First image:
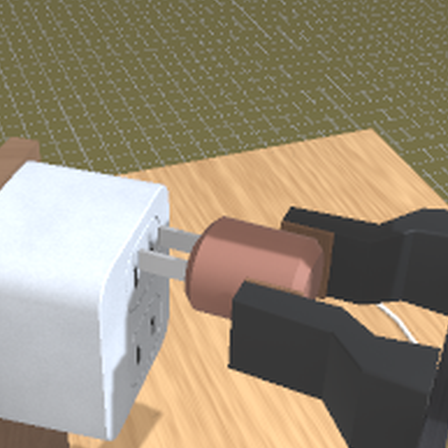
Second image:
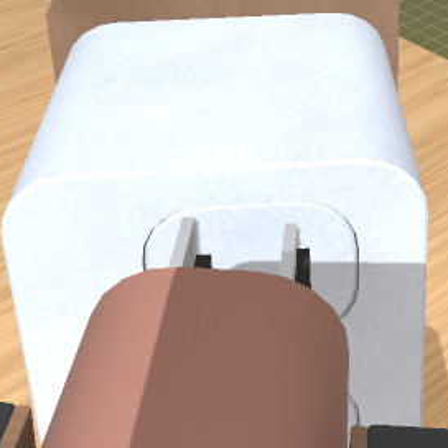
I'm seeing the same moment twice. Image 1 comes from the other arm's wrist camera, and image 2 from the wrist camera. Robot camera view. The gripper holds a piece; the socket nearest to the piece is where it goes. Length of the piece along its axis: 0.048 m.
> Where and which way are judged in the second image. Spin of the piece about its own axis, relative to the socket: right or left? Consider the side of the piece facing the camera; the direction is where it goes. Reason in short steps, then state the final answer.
Across its leading end, its midline runs from (183, 235) to (297, 242)
Matched to the socket, that would run from (183, 238) to (297, 239)
So it's rolled about 3° right
So: Right
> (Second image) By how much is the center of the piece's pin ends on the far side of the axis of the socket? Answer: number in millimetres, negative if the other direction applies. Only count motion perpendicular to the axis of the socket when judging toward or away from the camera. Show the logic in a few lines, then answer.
The second image: leading end at (240, 238), socket at (252, 273)
The first image: leading end at (149, 246), socket at (143, 263)
Let g be the gap along the axis, d the offset away from the second image's camera, and s the offset to the right in the second image
s ≈ -1.6 mm
In the second image it looks -4.1 mm out along the axis: 0.66 g + 0.75 d + 0.01 s = -4.1
In the first image it looks 0.5 mm out along the axis: 0.96 g + 0.17 d + 0.22 s = 0.5
Solving: g = 2.2 mm, d = -7.4 mm
So: -7.4
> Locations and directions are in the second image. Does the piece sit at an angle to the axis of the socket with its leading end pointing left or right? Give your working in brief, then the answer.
Leading end at (240, 238)
20 mm back along its center line: (216, 366)
If it were straight, that would be at (236, 366)
The difference has a component of 20.3 px left
At about 9.63 px/mm, that's 20.3 / 9.63 = 2.1 mm
Its tail end leans asin(2.1 / 20) = 6° that way, so its leading end points right
So: Right
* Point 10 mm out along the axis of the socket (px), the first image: (177, 269)
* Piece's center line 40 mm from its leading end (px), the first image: (283, 281)
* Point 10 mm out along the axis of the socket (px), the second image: (251, 332)
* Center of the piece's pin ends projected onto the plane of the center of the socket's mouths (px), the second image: (240, 227)
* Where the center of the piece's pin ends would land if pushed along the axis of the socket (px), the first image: (141, 245)
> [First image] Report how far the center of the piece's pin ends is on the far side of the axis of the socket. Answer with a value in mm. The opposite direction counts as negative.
-5.7
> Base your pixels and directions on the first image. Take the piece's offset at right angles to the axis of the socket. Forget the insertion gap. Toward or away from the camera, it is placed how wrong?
Too much toward the camera
